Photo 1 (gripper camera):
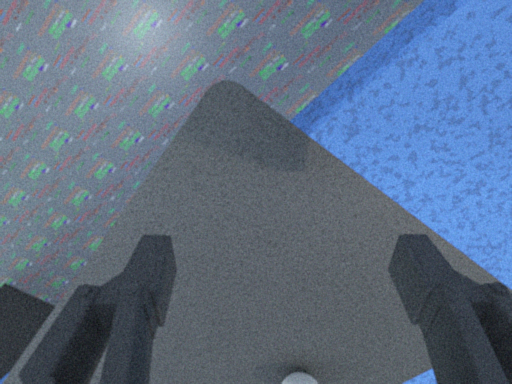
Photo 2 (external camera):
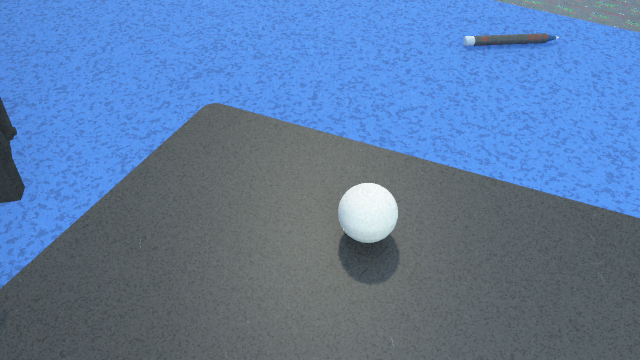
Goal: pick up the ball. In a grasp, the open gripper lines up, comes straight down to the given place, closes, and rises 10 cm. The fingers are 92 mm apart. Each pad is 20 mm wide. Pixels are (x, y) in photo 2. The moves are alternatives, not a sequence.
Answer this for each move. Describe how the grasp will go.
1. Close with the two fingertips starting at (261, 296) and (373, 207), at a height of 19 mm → A finger hits the ball on the way in.
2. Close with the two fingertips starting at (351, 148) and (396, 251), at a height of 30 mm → It slips out of the fingers as they lift.
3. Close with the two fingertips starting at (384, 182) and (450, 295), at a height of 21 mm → A finger catches its edge, and pushes it aside.
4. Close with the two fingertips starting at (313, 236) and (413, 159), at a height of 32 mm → It slips out of the fingers as they lift.
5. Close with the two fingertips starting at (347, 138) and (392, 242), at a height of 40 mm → The fingers miss it, and close on air.
